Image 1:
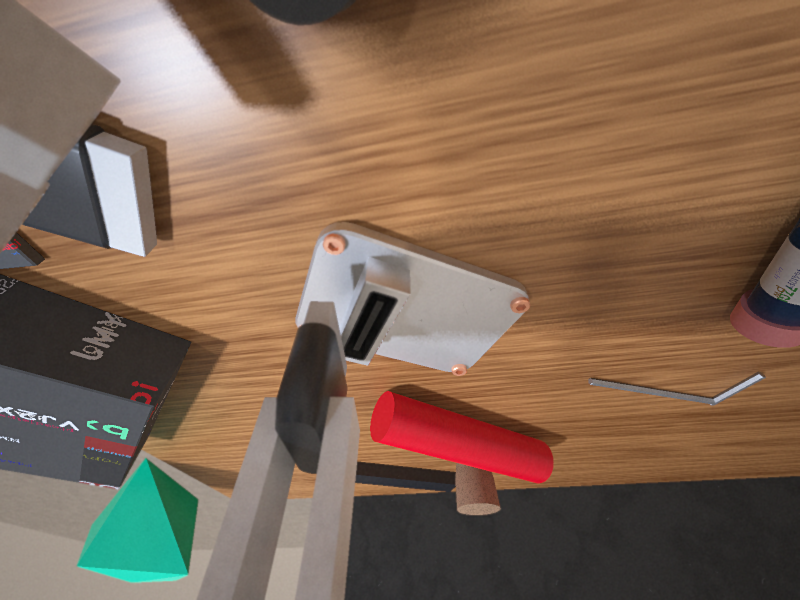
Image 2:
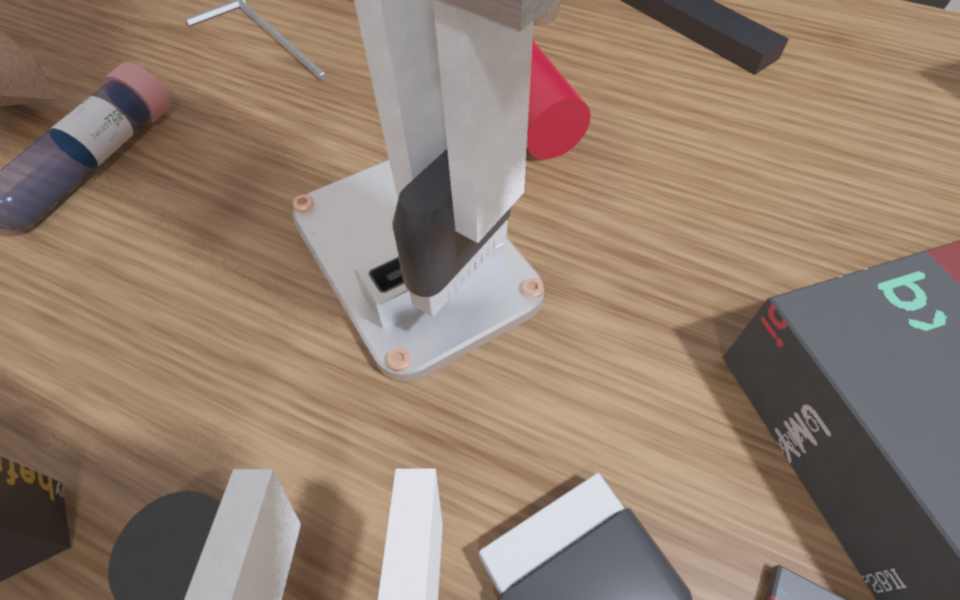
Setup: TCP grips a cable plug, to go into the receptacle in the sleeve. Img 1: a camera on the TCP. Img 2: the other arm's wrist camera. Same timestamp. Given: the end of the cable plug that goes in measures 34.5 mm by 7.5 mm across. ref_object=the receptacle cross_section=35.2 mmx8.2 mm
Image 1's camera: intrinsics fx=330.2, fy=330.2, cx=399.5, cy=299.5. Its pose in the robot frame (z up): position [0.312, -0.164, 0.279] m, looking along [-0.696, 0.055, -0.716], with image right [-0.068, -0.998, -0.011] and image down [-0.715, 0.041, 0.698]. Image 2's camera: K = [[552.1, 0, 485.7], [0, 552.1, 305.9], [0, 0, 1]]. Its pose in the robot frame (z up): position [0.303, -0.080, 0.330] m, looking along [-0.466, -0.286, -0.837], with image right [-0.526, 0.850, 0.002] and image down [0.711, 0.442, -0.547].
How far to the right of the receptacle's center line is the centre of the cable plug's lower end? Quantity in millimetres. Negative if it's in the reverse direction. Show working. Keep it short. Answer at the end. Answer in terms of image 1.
Leading end at x=330, y=337, receptacle at x=367, y=329
Gap along the axis ≈ 4.3 mm
Pushed straight in, it lands at x=332, y=327
Its miss has a component of 34.6 px left
Scale that way ≈ 2.92 px/mm
Offset = 34.6 / 2.92 = 11.8 mm
Final answer: -11.8
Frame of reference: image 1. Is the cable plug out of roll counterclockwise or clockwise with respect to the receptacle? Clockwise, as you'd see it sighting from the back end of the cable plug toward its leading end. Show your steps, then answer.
Across its leading end, its midline runs from x=319, y=337 to x=341, y=337
Matched to the receptacle, that would run from x=319, y=334 to x=341, y=340
So it's rolled about 22° counterclockwise
Final answer: counterclockwise
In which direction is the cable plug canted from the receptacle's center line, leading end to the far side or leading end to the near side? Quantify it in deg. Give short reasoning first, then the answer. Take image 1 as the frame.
If it were straight, the cable plug would be seen about 52° from end-on
It's seen about 52° from end-on
Its back end leans 52 - 52 = 0°
Final answer: 0°
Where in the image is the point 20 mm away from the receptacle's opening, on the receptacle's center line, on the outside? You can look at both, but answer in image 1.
x=361, y=380
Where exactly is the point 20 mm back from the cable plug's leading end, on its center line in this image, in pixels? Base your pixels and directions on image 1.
x=319, y=390
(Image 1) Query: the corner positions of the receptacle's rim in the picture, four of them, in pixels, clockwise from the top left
x=372, y=291, x=396, y=299, x=362, y=359, x=342, y=354
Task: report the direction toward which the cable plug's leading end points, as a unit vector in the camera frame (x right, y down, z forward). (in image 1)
[0.01, -0.70, 0.72]
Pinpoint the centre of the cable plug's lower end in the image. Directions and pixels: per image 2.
x=461, y=268
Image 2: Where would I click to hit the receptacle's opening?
x=430, y=255
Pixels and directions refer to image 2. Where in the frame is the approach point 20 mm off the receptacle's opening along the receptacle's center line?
x=424, y=207
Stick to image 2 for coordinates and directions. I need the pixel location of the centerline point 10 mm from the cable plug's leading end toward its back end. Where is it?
x=459, y=244
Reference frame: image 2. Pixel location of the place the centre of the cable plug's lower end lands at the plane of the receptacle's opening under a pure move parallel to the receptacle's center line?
x=461, y=277
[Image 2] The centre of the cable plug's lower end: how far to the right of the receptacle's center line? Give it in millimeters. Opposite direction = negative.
8.2
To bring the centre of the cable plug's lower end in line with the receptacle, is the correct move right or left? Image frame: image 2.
left
